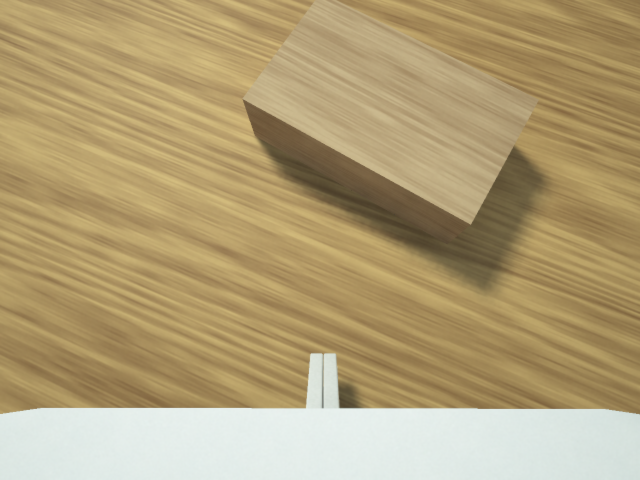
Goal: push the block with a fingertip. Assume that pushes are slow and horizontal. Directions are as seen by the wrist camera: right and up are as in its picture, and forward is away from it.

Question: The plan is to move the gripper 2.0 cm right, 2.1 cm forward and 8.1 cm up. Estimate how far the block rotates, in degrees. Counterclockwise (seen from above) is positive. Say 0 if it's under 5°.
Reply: 0

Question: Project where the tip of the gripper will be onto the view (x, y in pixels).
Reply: (376, 145)

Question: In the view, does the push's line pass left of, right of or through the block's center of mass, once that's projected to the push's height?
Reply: Through it
